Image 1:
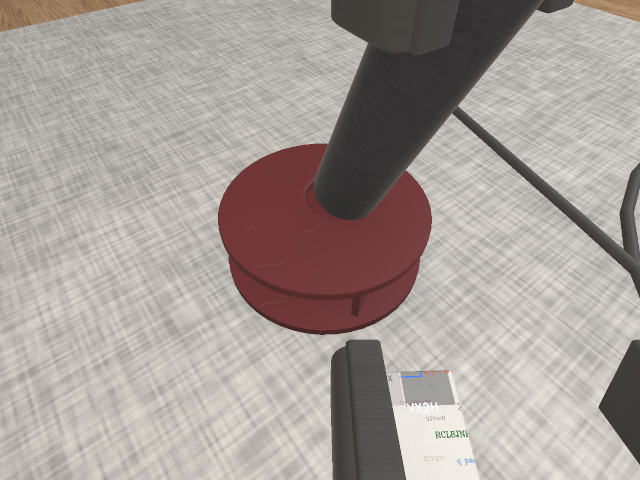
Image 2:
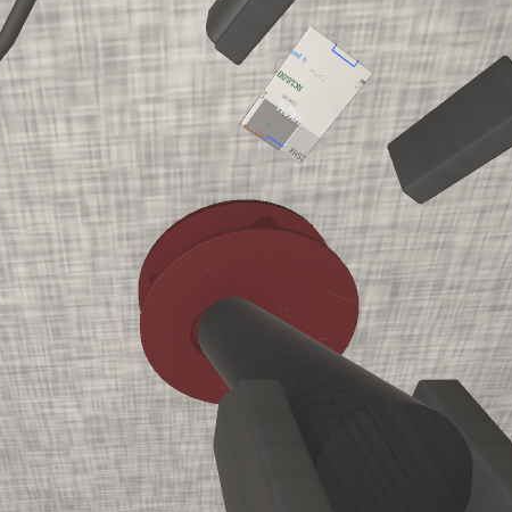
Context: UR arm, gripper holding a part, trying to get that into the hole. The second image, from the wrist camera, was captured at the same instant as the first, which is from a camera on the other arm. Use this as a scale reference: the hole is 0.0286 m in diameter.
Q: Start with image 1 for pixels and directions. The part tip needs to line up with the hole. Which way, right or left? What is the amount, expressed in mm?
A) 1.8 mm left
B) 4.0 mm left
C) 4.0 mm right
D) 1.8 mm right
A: B
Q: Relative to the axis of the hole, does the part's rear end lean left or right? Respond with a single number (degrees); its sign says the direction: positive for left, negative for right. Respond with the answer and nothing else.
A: -13
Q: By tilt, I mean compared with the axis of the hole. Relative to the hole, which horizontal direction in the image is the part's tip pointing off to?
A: Left
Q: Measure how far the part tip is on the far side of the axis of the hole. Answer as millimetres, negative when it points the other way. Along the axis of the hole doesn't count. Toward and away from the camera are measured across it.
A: -5.1
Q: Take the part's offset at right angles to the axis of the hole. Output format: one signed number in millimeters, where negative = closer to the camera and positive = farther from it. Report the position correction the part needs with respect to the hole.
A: 5.1
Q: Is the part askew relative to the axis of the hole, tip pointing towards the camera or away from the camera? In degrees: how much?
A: away, 21°
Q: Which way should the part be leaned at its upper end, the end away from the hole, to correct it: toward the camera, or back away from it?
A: Back away from it
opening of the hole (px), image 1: (337, 194)
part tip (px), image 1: (346, 188)
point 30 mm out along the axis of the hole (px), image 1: (339, 135)
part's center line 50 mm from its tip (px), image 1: (391, 112)
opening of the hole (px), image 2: (227, 332)
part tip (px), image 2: (232, 332)
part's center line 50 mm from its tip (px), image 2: (276, 372)
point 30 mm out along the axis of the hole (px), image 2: (243, 383)
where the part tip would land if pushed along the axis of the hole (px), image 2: (228, 320)
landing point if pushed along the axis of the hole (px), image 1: (345, 202)
